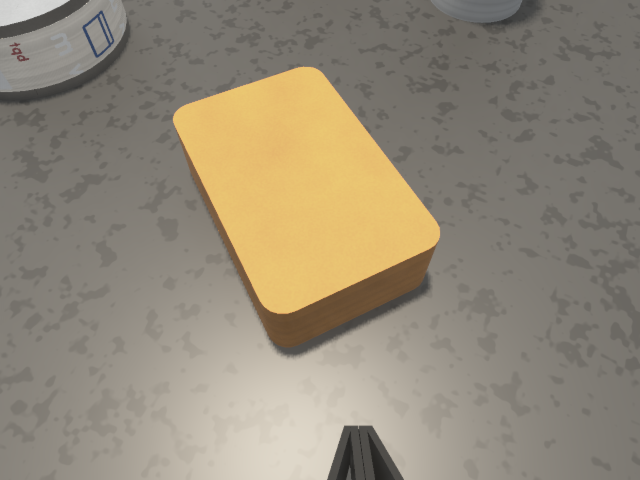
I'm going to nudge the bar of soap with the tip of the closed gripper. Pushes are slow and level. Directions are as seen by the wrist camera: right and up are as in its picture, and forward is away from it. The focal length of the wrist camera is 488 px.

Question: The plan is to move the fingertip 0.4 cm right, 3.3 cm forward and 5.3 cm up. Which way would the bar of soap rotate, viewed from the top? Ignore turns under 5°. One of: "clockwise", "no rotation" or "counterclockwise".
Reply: counterclockwise
